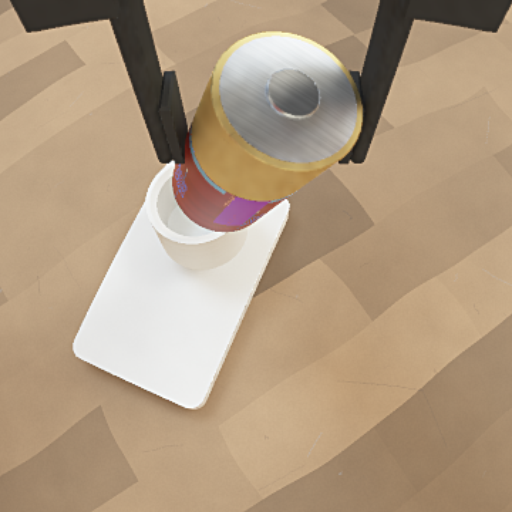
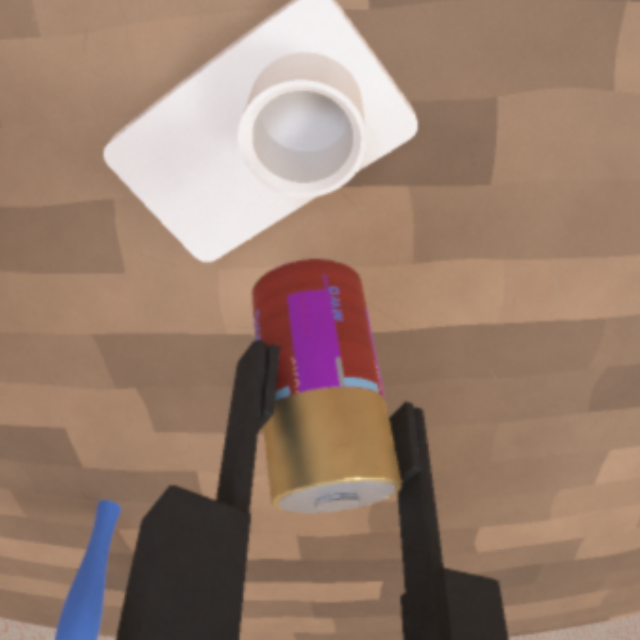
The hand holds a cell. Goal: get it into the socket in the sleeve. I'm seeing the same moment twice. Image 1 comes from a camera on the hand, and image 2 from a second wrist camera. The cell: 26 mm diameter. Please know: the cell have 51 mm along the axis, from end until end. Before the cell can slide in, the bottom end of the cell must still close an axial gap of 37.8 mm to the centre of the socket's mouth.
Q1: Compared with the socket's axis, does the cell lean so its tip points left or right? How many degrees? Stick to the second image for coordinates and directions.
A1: 10 degrees left

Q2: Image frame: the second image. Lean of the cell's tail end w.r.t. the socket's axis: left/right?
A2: Right

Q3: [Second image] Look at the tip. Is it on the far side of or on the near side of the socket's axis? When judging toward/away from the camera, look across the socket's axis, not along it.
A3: Far side

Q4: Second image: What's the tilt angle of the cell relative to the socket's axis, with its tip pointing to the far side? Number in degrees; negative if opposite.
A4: -19

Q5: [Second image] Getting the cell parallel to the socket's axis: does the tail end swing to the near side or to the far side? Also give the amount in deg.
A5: 19 degrees to the near side

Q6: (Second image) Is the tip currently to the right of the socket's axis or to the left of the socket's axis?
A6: Right

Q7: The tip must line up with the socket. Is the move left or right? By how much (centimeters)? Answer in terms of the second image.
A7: 0.40 cm left
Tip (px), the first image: (222, 183)
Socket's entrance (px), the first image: (195, 197)
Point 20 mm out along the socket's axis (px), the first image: (186, 167)
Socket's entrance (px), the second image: (302, 141)
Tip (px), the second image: (306, 290)
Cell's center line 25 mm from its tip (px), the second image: (320, 387)
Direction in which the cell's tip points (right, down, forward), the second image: [-0.14, -0.76, 0.64]
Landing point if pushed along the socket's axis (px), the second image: (311, 207)
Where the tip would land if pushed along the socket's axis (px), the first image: (231, 240)

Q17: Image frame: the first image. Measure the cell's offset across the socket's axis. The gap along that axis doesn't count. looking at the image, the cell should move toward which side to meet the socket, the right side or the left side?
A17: the left side
